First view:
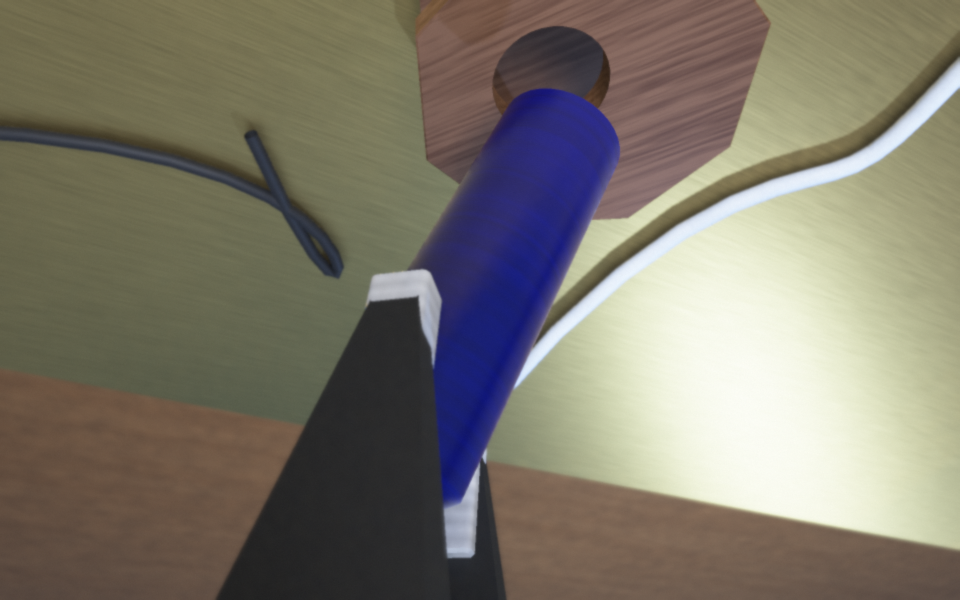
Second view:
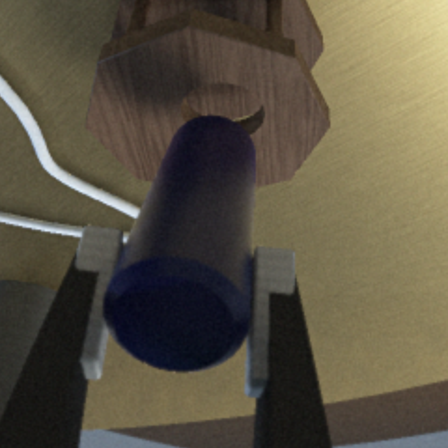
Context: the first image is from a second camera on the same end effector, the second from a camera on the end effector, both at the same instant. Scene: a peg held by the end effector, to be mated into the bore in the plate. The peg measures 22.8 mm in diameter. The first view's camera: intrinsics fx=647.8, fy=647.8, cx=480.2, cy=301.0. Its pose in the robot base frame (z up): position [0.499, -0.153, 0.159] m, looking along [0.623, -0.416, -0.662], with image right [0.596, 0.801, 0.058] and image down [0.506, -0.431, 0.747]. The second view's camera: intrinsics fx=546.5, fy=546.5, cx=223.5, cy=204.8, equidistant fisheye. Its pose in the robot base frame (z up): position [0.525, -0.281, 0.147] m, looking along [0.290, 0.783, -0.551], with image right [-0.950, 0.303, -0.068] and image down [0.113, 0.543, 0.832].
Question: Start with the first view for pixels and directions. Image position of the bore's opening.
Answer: [551, 84]
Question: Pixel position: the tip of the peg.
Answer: [563, 133]
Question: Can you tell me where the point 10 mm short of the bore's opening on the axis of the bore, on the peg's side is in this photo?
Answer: [558, 111]
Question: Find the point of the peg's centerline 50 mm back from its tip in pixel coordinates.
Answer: [445, 354]
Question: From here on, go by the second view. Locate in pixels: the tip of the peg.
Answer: [212, 154]
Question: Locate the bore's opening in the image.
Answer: [222, 113]
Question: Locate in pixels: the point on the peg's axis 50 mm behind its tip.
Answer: [189, 255]
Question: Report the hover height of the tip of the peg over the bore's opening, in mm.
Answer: 14.9 mm
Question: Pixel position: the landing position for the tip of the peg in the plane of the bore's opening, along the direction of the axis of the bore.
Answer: [217, 112]
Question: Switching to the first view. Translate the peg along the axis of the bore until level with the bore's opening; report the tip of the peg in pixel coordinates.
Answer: [553, 90]
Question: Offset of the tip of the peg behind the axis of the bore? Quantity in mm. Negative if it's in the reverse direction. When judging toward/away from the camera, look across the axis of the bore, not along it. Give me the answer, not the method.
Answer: 1.6
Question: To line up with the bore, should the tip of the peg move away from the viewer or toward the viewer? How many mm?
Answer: Toward, 1.6 mm
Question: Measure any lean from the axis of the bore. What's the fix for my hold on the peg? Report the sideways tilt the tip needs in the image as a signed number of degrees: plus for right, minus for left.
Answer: -29.6°
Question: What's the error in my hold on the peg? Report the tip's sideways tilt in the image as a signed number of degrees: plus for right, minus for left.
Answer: 29.6°
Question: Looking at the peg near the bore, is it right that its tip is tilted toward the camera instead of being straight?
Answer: Yes
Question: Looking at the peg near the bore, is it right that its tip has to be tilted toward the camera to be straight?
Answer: No
